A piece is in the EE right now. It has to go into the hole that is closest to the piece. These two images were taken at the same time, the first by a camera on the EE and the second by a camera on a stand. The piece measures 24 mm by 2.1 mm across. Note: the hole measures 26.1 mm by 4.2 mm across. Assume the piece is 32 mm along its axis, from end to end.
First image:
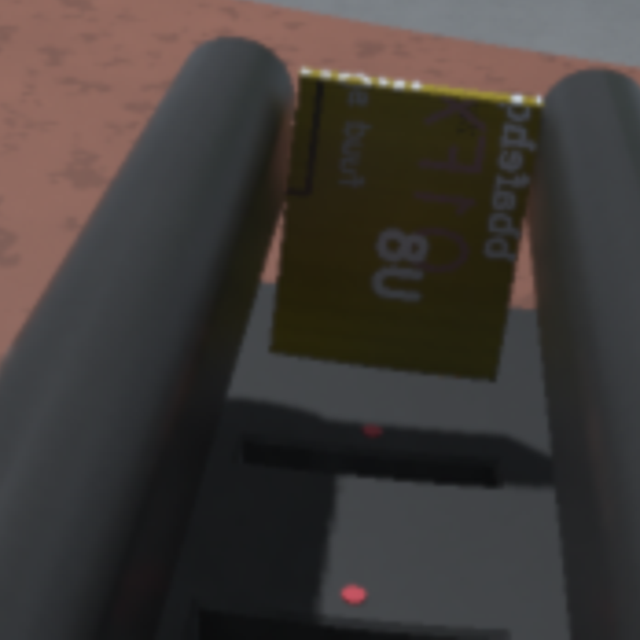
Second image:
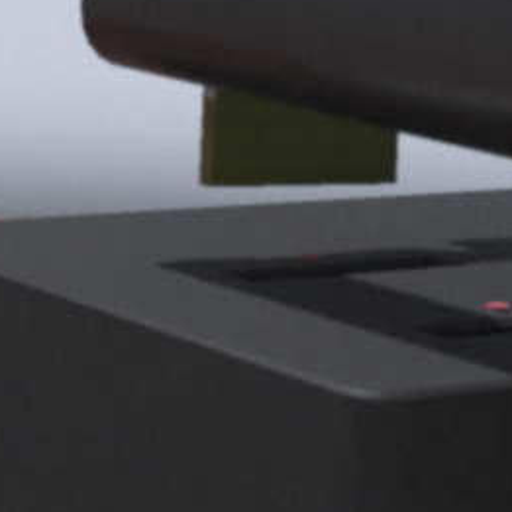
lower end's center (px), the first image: [382, 365]
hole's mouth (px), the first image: [368, 462]
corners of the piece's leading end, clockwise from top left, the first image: [271, 344], [495, 373], [496, 383], [268, 354]
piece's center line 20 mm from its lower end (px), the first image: [406, 197]
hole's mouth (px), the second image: [346, 268]
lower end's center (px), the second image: [299, 184]
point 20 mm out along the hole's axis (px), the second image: [354, 69]
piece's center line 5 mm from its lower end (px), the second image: [301, 136]
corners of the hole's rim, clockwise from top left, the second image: [228, 272], [432, 257], [461, 264], [254, 280]
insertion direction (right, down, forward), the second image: [-0.02, 1.00, 0.05]
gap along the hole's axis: 7.2 mm
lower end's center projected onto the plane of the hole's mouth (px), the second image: [297, 254]
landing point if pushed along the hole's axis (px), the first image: [377, 419]

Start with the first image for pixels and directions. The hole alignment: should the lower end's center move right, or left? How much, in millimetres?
0.4 mm left

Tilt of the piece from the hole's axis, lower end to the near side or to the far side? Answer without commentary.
near side

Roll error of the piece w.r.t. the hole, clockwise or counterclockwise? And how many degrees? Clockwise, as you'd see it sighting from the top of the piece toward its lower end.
0°

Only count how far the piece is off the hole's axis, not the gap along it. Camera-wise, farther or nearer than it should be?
Farther

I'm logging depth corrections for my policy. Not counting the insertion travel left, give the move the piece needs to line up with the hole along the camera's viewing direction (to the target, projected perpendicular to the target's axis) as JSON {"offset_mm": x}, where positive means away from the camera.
{"offset_mm": -8.3}
